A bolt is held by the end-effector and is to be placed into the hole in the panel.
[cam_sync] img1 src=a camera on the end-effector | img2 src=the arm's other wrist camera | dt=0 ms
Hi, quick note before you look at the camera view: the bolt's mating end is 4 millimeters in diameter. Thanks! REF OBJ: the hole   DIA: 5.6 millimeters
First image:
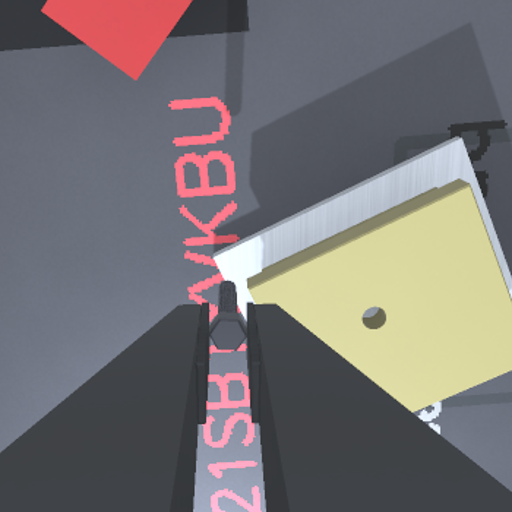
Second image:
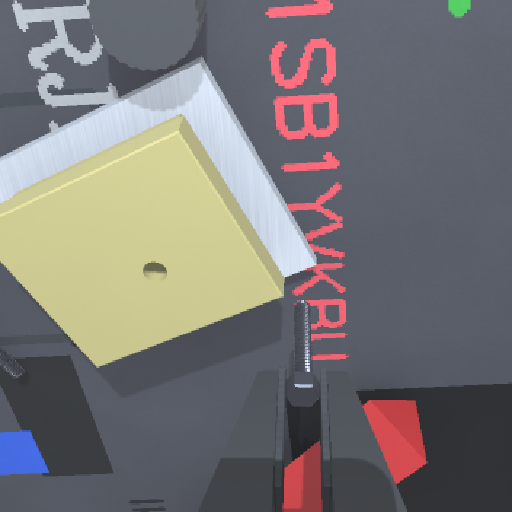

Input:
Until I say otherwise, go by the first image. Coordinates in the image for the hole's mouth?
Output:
(374, 318)
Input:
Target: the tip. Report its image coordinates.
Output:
(227, 288)
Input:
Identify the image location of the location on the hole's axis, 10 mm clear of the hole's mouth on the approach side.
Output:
(383, 334)
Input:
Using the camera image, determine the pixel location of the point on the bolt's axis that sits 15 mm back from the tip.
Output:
(227, 311)
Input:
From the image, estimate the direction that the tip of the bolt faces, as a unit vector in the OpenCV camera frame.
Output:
[-0.02, -0.35, 0.94]
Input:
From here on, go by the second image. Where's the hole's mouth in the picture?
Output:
(155, 271)
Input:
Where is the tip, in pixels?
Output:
(302, 307)
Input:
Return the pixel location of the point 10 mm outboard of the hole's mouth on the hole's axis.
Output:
(146, 299)
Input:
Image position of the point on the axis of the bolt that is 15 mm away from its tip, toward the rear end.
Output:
(302, 351)
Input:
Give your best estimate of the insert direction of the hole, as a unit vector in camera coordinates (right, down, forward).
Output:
[0.00, -0.58, 0.81]
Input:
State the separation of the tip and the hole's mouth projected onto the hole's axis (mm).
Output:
2
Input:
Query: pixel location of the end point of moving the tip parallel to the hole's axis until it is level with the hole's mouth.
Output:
(302, 300)
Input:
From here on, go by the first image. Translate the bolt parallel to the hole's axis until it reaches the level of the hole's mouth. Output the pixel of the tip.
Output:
(227, 285)
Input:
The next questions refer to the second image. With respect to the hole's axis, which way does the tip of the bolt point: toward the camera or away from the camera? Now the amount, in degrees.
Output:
0 deg
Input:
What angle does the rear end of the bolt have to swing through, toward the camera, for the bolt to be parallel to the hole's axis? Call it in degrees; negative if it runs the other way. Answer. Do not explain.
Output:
0
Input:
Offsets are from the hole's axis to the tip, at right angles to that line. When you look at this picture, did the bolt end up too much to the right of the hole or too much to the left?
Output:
right
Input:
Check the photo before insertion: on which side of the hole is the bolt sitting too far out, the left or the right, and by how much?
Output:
The right, 35 mm
